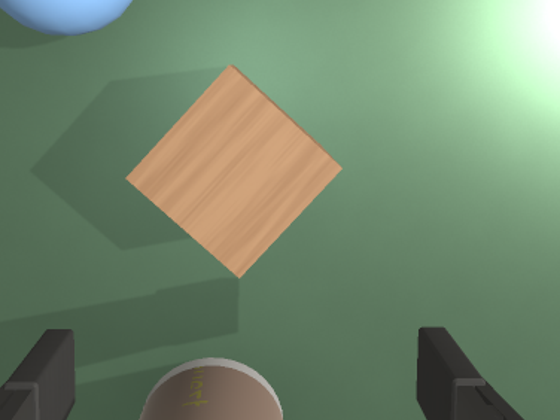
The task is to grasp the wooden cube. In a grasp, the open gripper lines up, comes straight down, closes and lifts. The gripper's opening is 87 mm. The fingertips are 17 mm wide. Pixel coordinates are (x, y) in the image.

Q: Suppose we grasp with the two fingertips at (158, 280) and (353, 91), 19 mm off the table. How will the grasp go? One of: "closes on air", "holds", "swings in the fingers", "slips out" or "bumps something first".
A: holds
